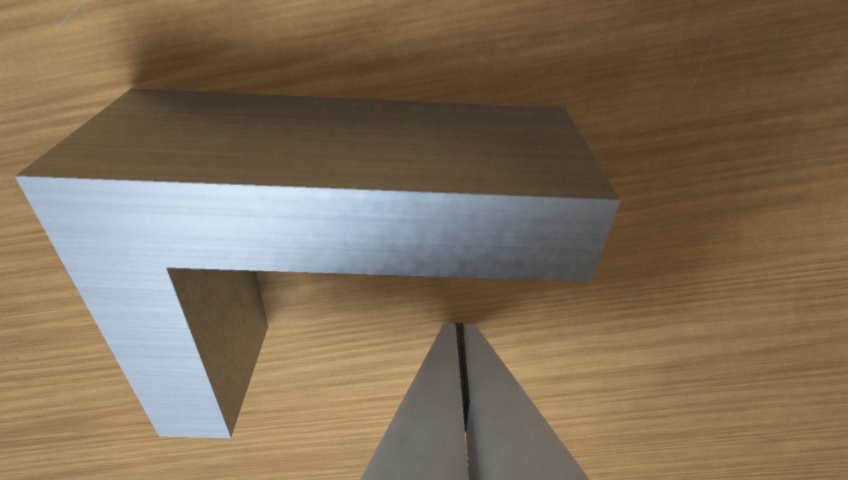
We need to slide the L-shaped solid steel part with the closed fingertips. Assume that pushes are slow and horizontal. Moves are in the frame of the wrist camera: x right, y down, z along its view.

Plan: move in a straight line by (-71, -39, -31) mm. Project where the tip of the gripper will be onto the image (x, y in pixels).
(91, 162)

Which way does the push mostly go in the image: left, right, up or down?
left

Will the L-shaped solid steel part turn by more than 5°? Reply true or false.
true
